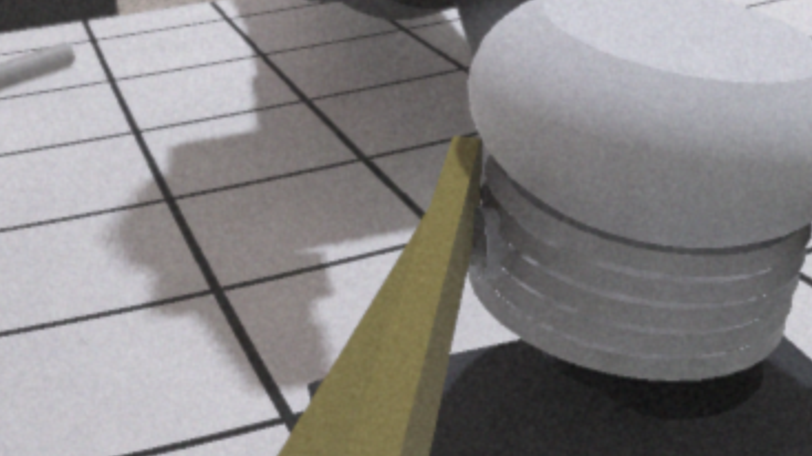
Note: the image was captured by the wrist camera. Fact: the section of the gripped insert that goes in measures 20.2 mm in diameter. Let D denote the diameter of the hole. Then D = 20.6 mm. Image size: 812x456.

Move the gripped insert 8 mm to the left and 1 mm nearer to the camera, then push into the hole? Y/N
No. That move goes the wrong way. Swing the gripped insert's upper end 13 degrees to the left, pivoting on its bottom. Shift the gripped insert 8 mm to the right and 1 mm nearer to the camera. Then push it straight in.
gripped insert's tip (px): (614, 350)
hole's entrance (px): (682, 373)
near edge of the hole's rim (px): (685, 419)
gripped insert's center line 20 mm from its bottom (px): (645, 213)
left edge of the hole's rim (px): (600, 375)
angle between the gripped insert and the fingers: 90 degrees
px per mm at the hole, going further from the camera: 4.3
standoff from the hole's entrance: 3 mm
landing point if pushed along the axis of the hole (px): (614, 371)
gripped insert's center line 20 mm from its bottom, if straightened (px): (608, 210)
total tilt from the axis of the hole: 13 degrees
